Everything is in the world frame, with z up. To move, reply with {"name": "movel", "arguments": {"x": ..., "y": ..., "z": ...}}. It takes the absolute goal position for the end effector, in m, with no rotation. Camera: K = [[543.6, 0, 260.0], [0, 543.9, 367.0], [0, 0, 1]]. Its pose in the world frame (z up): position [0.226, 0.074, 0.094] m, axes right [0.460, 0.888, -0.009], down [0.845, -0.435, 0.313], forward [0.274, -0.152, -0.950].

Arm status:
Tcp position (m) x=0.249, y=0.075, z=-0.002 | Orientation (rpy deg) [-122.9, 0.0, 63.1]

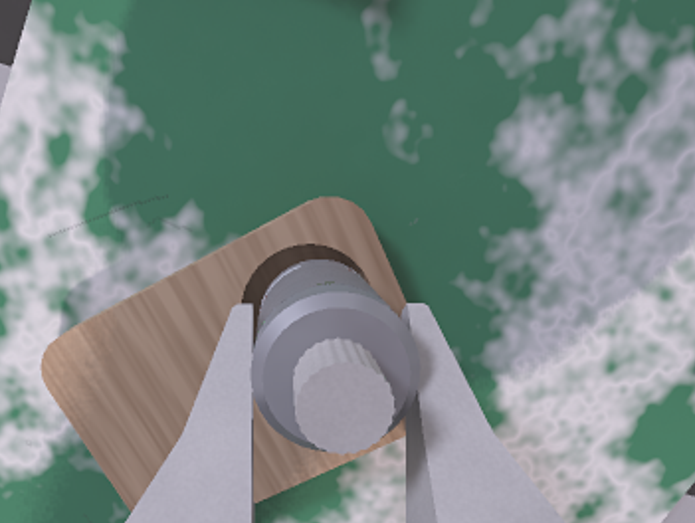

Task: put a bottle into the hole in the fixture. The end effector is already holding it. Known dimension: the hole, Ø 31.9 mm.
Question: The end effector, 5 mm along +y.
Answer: {"name": "movel", "arguments": {"x": 0.249, "y": 0.080, "z": -0.002}}
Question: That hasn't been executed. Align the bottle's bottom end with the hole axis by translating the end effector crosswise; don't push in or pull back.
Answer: {"name": "movel", "arguments": {"x": 0.247, "y": 0.073, "z": -0.002}}
